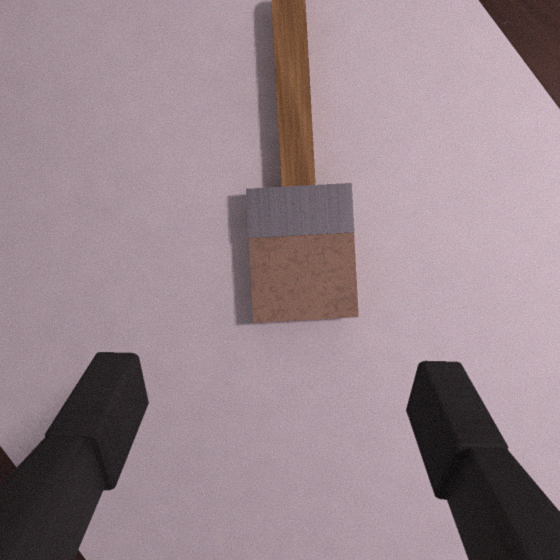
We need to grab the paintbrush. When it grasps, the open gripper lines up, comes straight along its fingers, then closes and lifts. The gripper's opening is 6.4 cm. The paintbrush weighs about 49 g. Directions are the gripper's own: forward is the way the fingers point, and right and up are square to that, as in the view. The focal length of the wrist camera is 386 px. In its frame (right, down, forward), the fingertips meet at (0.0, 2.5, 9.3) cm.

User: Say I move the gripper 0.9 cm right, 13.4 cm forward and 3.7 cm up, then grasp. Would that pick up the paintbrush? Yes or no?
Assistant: No

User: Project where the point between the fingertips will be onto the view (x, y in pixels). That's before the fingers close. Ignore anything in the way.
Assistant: (302, 128)

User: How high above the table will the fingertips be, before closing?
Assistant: 2.7 cm

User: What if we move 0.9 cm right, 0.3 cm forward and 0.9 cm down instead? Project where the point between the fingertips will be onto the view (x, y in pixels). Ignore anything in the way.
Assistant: (310, 403)

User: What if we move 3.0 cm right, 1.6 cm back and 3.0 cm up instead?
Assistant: (457, 328)

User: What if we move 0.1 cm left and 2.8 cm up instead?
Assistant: (274, 283)

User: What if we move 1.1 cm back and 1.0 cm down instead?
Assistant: (276, 448)

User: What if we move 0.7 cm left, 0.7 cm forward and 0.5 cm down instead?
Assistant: (253, 378)

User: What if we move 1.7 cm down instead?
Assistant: (276, 430)

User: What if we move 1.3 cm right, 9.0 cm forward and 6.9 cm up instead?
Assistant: (324, 53)
